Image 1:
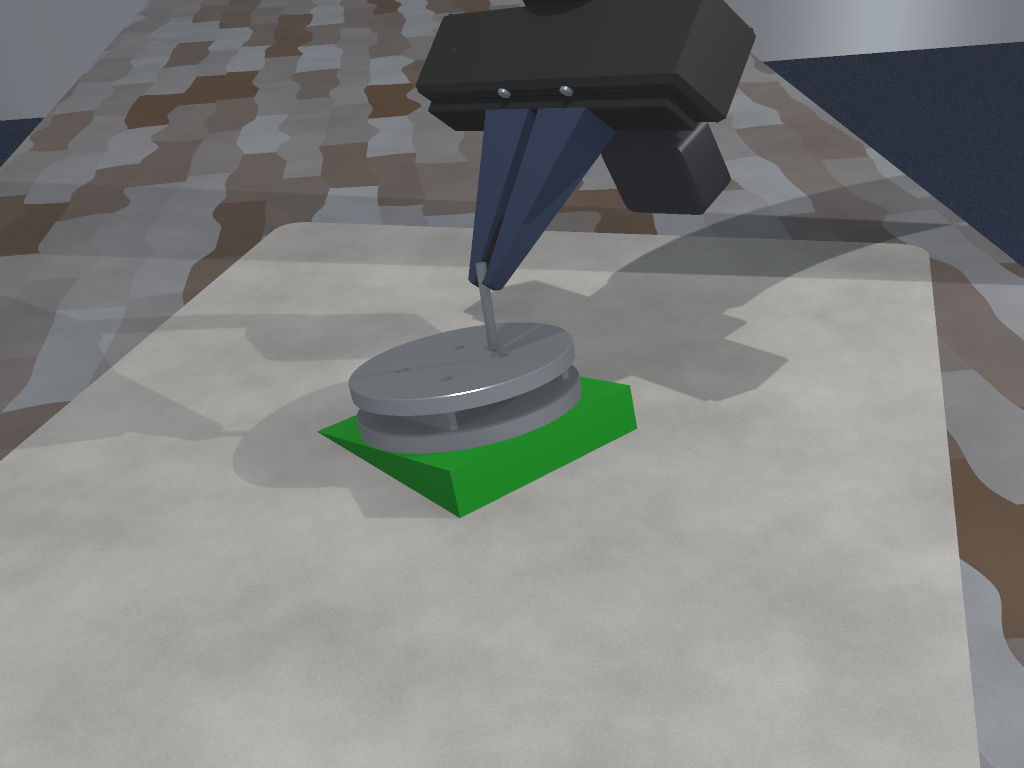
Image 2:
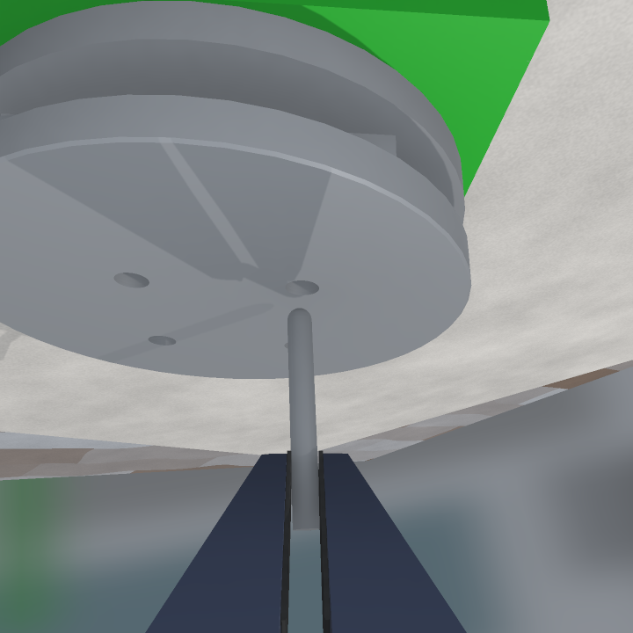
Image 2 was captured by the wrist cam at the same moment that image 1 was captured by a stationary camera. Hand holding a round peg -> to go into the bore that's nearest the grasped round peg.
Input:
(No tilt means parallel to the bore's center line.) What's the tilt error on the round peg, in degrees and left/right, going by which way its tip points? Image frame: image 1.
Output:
2° left
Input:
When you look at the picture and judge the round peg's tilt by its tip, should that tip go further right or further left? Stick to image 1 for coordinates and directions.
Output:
The tip should go further right.
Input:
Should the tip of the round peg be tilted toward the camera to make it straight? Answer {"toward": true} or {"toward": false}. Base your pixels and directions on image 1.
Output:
{"toward": true}
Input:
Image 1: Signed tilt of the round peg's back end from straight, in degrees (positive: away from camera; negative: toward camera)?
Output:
-3°
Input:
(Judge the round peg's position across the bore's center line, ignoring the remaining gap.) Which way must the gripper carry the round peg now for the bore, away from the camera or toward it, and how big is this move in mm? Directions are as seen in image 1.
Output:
Away from the camera, 1.4 mm.
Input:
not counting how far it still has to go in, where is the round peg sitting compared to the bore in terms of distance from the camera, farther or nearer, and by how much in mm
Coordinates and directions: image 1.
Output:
nearer, 1.4 mm
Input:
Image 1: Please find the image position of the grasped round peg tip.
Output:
[494, 351]
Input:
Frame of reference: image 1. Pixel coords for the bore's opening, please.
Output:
[501, 355]
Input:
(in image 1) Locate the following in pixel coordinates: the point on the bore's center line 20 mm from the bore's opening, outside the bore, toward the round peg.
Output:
[491, 304]
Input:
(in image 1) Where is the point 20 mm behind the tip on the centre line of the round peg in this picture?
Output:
[486, 300]
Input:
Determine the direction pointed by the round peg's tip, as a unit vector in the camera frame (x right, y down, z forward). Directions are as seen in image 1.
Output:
[0.14, 0.93, 0.35]
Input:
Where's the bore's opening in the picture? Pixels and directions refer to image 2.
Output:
[302, 288]
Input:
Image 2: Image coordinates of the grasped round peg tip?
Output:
[299, 309]
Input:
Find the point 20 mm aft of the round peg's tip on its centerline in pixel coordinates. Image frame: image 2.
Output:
[303, 429]
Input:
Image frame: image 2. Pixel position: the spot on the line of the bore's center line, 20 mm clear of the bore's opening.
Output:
[297, 408]
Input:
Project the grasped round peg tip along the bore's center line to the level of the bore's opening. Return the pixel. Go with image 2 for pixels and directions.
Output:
[299, 295]
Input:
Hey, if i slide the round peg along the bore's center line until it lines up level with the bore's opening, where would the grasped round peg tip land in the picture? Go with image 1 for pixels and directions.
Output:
[495, 357]
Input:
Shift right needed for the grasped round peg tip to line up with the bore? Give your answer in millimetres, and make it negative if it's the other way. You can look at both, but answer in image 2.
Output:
0.4
